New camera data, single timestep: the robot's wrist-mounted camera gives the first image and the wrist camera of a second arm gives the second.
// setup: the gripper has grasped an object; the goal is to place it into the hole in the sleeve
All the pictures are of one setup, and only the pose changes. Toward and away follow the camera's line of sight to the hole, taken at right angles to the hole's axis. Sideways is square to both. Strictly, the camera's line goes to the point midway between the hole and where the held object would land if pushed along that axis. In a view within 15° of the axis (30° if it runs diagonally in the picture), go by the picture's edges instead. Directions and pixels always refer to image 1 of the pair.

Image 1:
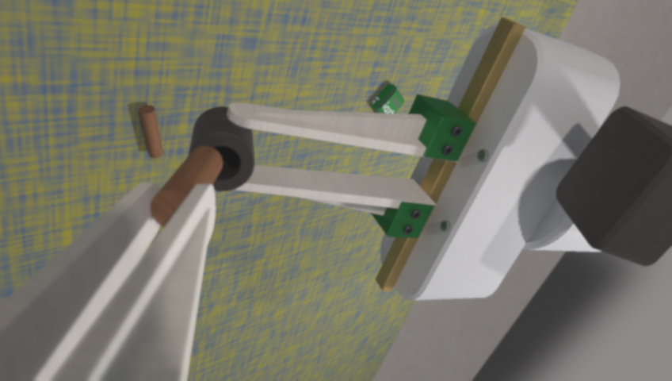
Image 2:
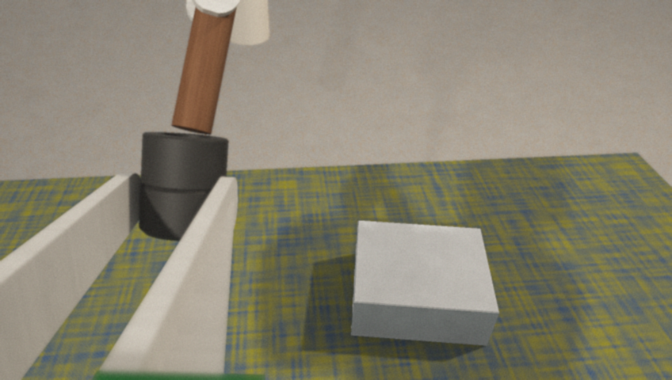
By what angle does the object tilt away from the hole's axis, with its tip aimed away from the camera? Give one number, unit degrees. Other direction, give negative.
+7
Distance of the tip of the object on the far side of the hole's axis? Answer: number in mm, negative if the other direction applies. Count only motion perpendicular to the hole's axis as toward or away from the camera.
-0.6
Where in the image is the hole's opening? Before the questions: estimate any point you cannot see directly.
[221, 163]
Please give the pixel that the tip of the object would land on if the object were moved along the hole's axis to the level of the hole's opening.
[205, 160]
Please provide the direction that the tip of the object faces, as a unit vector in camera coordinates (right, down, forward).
[-0.04, -0.35, 0.93]

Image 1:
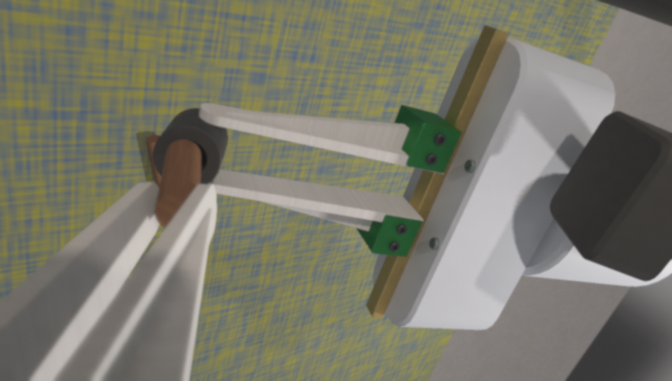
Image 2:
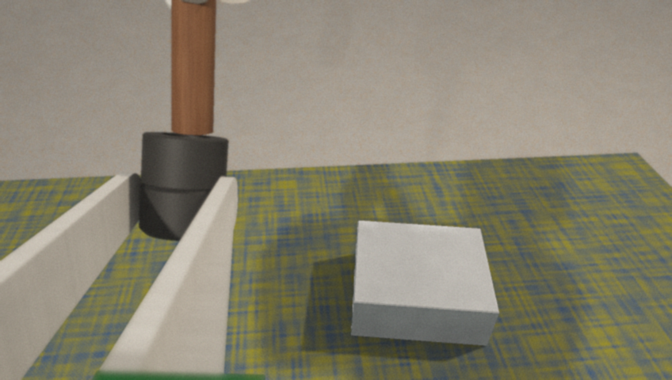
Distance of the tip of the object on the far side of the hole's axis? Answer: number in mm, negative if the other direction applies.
-0.8
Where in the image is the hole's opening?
[187, 158]
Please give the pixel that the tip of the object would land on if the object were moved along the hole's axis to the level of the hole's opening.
[184, 154]
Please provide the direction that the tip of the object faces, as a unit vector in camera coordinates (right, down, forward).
[-0.23, -0.42, 0.88]
